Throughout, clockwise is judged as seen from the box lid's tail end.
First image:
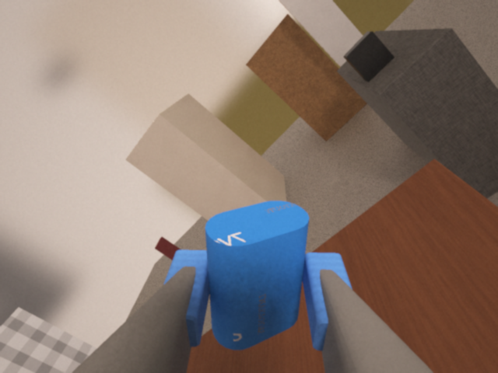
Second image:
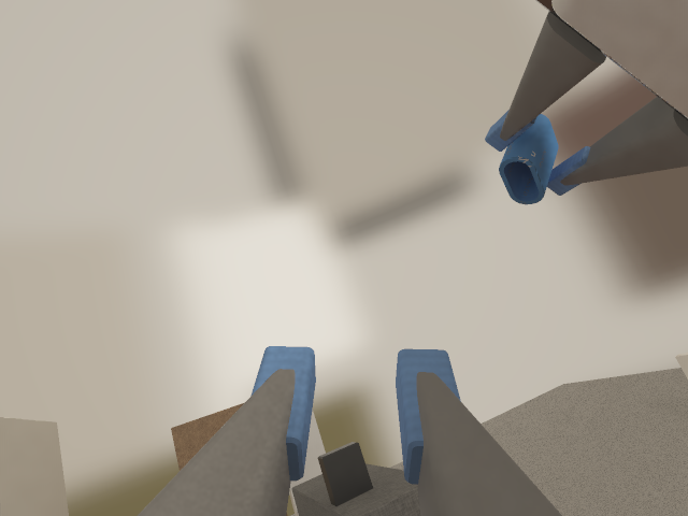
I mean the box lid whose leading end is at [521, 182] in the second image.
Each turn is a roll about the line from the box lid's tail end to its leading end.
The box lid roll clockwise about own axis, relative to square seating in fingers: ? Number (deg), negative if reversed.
-29.7
